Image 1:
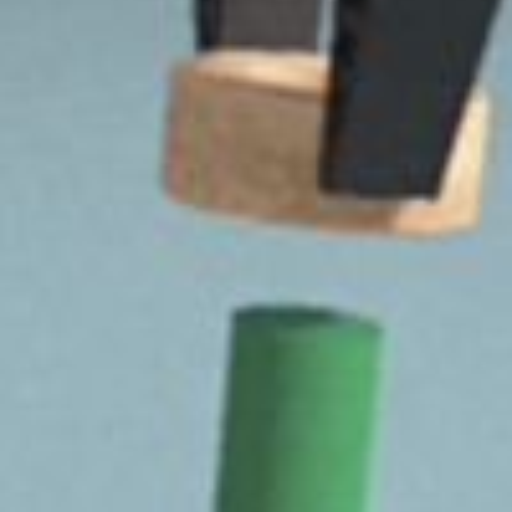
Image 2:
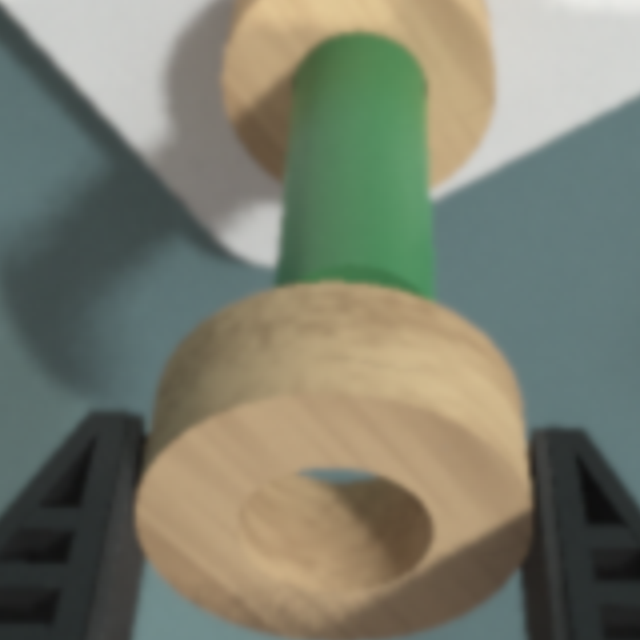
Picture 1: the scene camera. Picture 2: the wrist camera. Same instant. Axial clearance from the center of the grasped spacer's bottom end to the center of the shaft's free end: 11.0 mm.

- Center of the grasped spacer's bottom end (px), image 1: (315, 201)
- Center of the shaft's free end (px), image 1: (307, 321)
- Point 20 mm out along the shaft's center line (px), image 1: (328, 106)
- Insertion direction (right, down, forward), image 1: [-0.09, 0.99, 0.07]
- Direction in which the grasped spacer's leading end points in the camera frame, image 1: [-0.09, 0.99, 0.07]
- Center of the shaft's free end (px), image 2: (353, 329)
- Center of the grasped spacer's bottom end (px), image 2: (339, 421)
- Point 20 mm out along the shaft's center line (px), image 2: (348, 508)
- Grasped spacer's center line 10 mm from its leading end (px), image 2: (335, 518)
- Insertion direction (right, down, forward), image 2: [0.00, -0.74, 0.67]
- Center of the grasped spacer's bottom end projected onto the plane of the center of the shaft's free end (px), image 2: (342, 329)
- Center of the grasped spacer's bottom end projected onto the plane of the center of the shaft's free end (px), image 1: (304, 319)
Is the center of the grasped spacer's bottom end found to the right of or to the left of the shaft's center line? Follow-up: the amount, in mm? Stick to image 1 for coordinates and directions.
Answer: 0.3 mm left
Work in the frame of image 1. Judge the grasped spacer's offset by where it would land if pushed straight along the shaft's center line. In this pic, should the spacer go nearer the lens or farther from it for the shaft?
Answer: Nearer
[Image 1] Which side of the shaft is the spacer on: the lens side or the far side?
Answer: the far side
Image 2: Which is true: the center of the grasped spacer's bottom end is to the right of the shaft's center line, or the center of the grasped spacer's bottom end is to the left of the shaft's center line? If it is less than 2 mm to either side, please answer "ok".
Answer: ok
